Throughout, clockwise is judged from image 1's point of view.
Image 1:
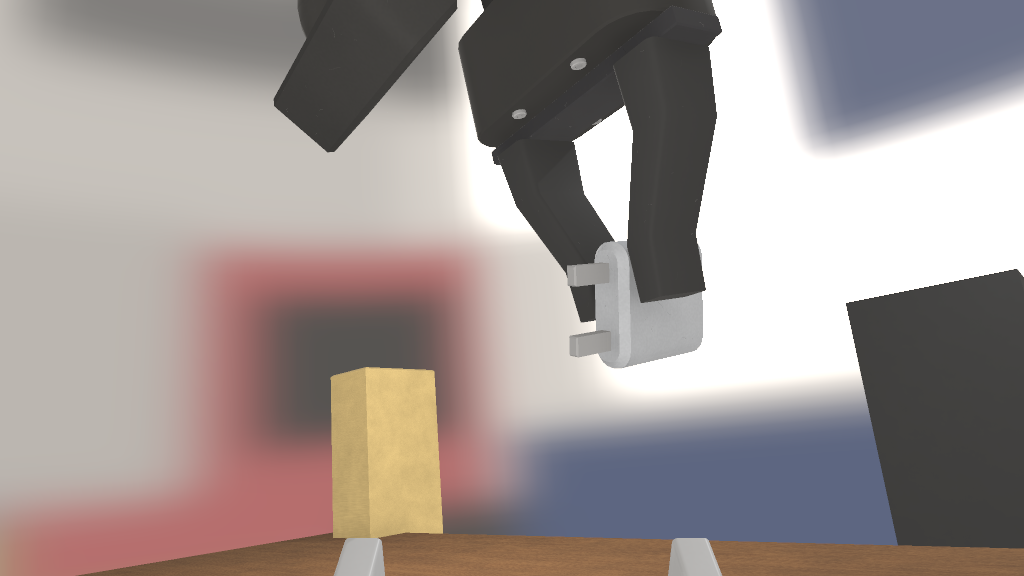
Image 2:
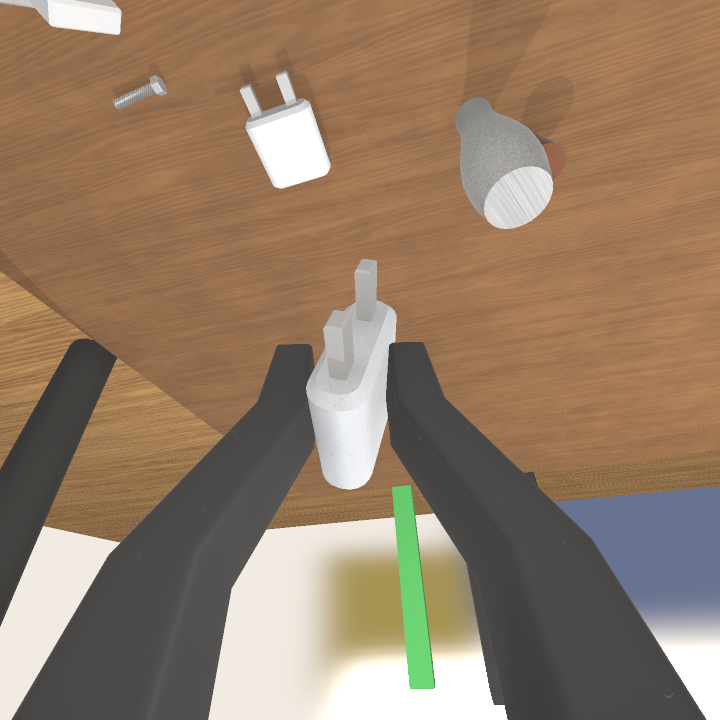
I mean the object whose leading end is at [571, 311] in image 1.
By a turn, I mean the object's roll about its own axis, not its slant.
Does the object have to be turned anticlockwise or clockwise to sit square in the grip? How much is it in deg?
17.6 degrees anticlockwise
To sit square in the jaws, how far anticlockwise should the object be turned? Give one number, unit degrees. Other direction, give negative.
17.6
